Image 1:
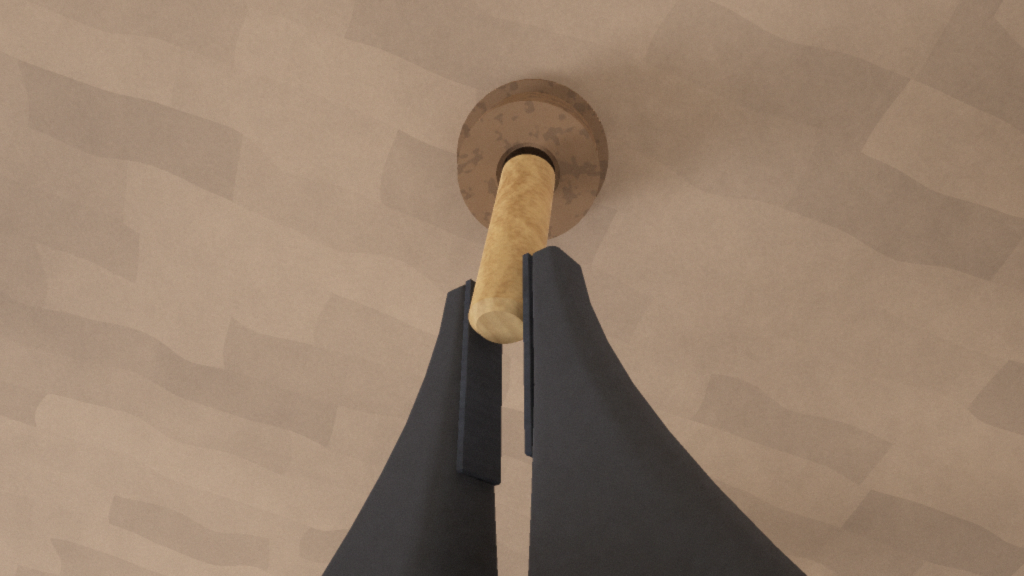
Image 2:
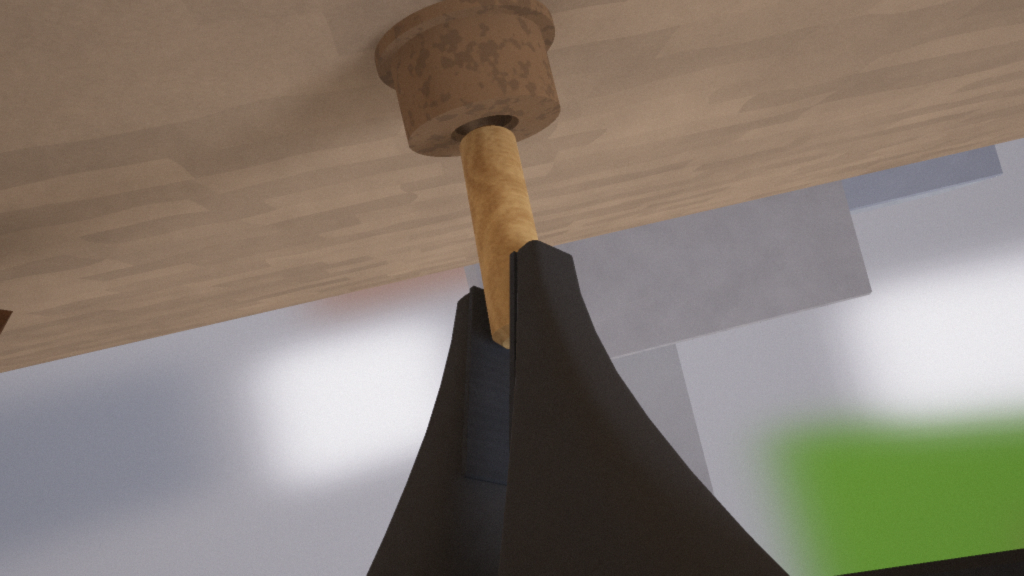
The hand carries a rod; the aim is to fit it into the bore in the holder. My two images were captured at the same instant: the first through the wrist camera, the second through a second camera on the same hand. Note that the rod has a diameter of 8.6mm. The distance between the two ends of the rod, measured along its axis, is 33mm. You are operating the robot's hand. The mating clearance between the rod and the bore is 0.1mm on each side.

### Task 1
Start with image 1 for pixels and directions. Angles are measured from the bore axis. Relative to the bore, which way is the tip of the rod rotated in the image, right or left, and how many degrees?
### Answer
Right, 3 degrees

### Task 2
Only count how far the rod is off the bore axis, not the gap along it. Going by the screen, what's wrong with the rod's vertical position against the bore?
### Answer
It's high

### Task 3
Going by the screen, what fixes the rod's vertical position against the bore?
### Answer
Bring it lower

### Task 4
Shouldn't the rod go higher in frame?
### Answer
No

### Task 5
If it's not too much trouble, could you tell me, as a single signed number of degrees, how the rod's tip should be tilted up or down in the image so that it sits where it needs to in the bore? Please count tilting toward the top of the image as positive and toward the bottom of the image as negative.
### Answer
-22°

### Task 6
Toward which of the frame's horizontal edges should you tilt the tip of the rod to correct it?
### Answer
Toward the bottom edge

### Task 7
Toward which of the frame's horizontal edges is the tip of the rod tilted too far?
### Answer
Toward the top edge
